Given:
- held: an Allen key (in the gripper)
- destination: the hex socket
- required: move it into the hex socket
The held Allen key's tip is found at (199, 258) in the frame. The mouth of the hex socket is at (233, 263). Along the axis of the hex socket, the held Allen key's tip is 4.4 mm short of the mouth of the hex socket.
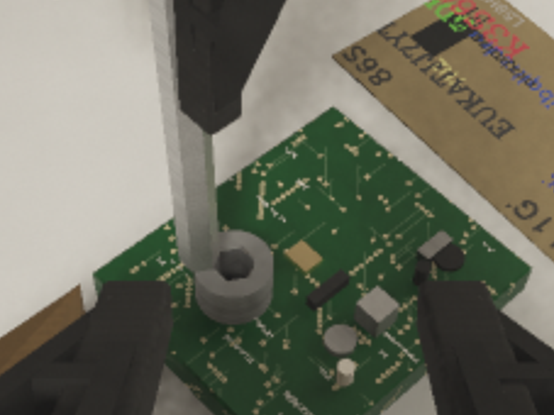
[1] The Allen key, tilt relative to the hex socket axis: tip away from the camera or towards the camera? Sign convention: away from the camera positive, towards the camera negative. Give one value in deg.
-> -1

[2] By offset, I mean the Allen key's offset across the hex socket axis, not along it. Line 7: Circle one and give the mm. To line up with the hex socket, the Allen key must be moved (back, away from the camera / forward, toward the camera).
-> Back, away from the camera, 1.4 mm
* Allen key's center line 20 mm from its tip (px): (194, 198)
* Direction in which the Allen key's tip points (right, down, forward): [-0.02, 0.56, 0.83]
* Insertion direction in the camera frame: [-0.04, 0.54, 0.84]
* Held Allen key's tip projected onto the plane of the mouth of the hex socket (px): (200, 269)
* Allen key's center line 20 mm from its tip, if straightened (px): (196, 200)
